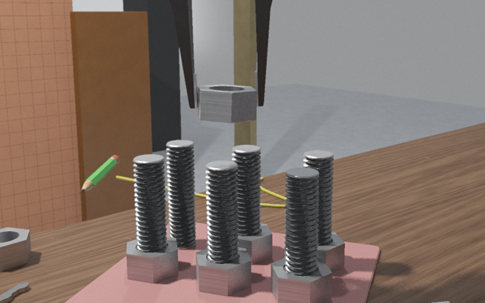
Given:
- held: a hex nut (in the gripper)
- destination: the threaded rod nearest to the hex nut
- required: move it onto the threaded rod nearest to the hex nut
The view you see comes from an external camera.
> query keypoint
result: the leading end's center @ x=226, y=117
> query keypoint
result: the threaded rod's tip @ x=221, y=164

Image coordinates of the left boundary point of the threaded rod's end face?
x=206, y=164
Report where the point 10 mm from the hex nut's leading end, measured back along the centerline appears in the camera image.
x=226, y=100
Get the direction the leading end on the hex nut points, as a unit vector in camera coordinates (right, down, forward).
[-0.04, 0.98, 0.17]
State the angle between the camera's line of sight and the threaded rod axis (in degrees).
75
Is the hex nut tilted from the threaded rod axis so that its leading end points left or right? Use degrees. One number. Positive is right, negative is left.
-2
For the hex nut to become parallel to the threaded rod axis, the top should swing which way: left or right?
Left
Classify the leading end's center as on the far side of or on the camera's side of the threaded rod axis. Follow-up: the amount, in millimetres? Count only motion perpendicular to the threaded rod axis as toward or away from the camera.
Hard to tell from this view: probably between 6.0 mm to the camera's side and 4.0 mm to the far side. A closer look or another angle would help.
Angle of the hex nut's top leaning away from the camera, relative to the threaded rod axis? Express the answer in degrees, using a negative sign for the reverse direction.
0
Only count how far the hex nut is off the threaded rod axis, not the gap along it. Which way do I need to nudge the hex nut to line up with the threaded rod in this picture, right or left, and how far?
Left, 2.8 mm
